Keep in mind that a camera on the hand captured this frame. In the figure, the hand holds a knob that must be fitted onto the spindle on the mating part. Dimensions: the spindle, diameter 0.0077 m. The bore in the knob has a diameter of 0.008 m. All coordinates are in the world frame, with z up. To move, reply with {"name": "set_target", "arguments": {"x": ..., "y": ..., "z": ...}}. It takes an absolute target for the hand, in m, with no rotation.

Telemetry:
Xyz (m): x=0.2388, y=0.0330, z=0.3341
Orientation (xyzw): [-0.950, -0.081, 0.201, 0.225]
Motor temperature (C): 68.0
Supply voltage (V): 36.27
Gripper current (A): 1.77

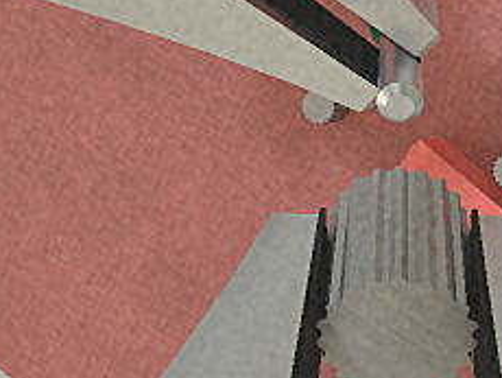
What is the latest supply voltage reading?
36.27 V
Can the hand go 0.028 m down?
{"name": "set_target", "arguments": {"x": 0.2388, "y": 0.0330, "z": 0.3061}}
